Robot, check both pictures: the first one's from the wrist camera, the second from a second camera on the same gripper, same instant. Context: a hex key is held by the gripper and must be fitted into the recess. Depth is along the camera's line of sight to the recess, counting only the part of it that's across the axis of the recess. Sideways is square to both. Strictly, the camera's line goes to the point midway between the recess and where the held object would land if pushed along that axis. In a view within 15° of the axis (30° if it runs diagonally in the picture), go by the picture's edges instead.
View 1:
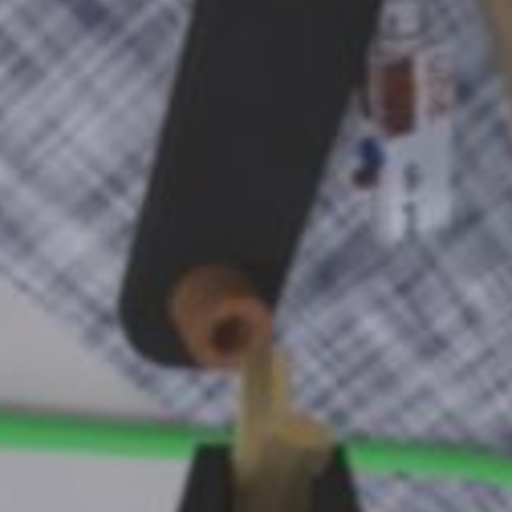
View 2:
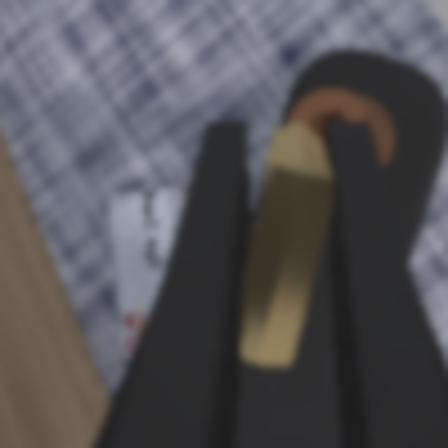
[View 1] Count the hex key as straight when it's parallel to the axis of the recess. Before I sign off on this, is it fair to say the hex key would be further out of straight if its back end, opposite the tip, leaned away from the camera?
No

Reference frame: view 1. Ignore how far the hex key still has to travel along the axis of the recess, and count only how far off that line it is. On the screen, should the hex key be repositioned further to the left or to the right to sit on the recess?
It should be repositioned further to the left.

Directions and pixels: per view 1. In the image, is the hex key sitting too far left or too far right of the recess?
Right

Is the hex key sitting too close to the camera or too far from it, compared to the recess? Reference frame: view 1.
Too close

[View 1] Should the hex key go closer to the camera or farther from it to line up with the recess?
Farther

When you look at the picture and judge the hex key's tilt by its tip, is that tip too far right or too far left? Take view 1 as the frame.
The tip is too far right.
